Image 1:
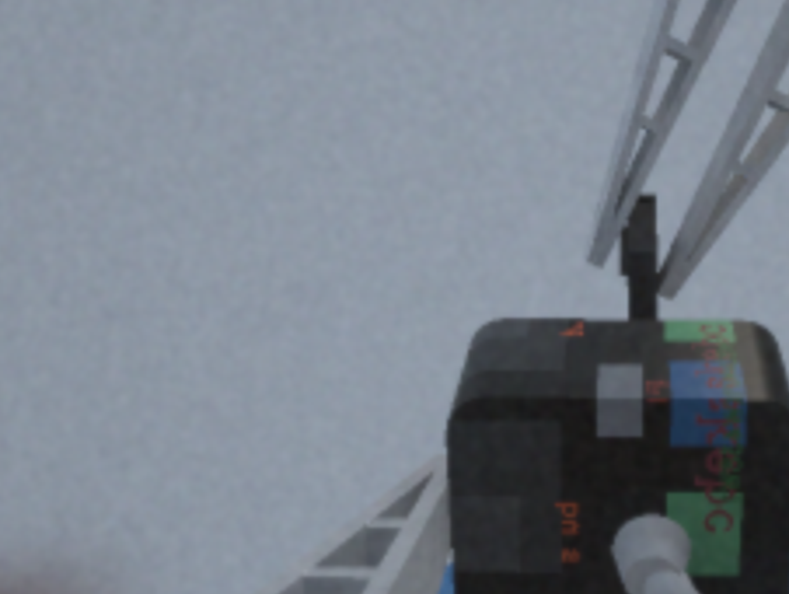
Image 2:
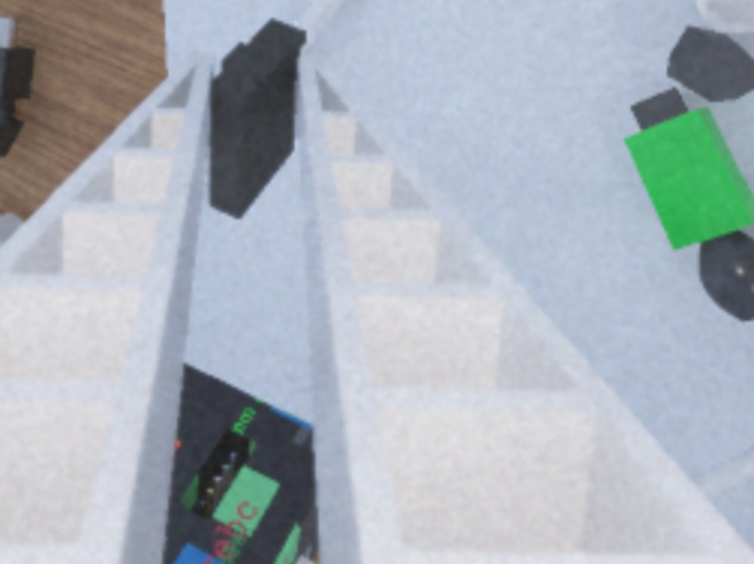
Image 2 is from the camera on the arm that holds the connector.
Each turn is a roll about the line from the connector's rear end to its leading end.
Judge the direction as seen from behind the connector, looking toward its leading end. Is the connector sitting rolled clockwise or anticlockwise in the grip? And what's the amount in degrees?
29° clockwise
